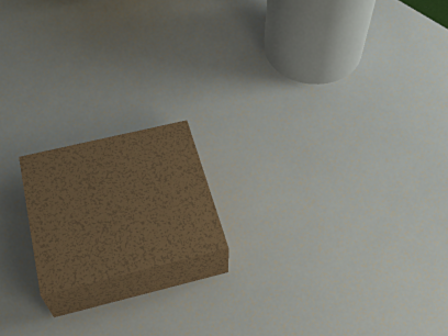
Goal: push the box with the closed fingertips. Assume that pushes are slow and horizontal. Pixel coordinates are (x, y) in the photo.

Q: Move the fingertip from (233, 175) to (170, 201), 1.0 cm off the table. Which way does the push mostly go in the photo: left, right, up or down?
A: left

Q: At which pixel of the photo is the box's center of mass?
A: (123, 214)

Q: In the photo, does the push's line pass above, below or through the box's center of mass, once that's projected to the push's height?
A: Through it

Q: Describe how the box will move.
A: It slides along with almost no turn.
